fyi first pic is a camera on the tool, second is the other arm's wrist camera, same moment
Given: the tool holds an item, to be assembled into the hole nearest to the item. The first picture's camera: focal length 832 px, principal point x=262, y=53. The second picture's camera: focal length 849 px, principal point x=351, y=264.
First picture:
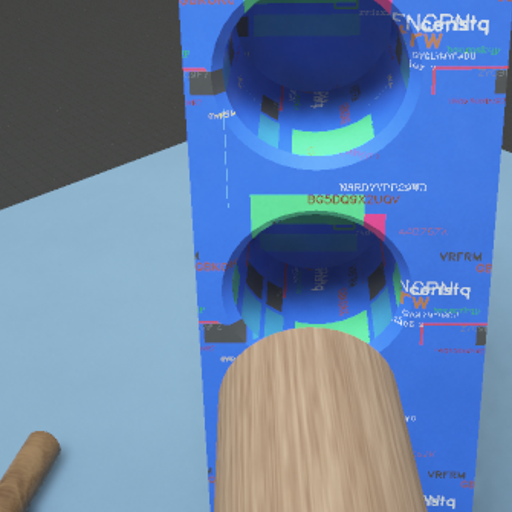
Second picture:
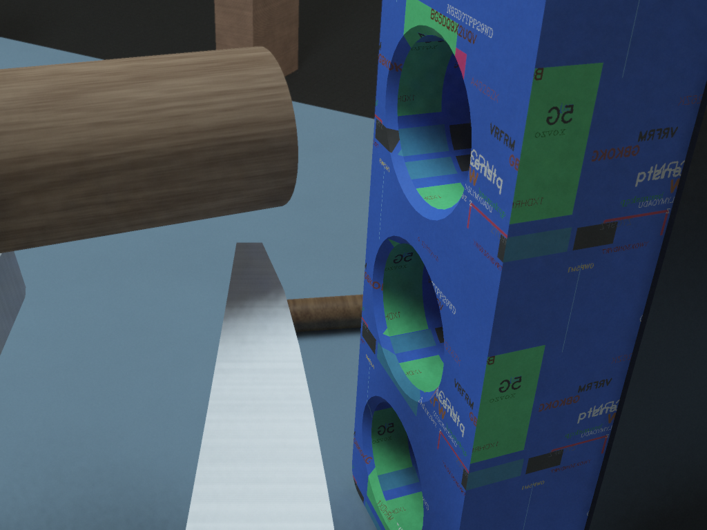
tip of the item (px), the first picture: x=308, y=401
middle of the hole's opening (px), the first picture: x=316, y=294
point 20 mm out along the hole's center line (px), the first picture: x=318, y=361
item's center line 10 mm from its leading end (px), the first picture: x=312, y=448
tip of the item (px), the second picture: x=268, y=127
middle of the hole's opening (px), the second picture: x=424, y=124
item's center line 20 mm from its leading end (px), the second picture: x=164, y=141
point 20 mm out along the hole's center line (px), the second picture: x=331, y=134
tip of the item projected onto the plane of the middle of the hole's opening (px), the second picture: x=421, y=112
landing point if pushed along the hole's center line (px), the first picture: x=307, y=285
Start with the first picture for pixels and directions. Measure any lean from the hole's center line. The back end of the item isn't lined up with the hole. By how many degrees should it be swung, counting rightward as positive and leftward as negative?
-3.8°
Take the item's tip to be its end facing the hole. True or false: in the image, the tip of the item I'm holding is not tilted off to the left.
False
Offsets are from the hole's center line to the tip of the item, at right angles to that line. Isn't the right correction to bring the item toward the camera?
No
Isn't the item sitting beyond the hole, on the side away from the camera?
No
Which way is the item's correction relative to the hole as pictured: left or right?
Right
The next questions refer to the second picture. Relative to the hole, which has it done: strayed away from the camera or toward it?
away
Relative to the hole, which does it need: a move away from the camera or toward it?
toward
